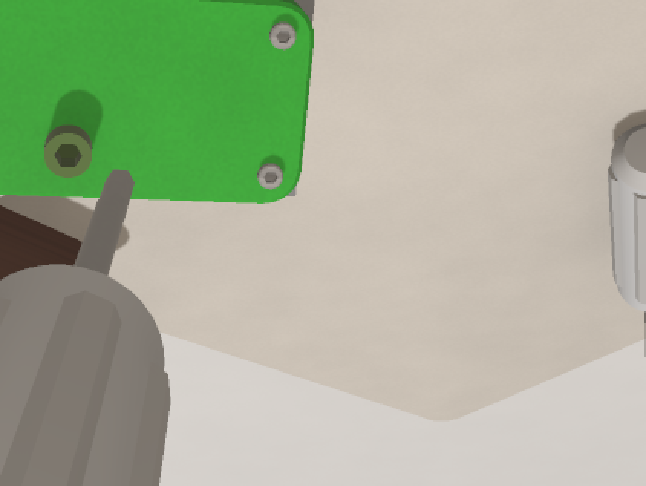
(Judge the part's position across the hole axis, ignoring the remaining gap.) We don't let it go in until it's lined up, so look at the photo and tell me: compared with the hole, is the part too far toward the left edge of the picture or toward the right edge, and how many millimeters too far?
Toward the right edge, 7.4 mm

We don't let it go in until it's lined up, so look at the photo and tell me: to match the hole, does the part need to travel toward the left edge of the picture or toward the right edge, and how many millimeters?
Toward the left edge, 7.4 mm

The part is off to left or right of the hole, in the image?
Right

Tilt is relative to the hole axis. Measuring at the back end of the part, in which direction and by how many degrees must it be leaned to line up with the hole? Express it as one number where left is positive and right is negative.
-7.2°

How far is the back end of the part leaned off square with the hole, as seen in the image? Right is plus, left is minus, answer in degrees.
-7.2°

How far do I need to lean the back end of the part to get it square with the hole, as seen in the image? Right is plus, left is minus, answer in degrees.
7.2°

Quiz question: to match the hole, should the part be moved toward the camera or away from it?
Away from it

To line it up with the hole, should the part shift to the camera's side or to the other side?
the other side
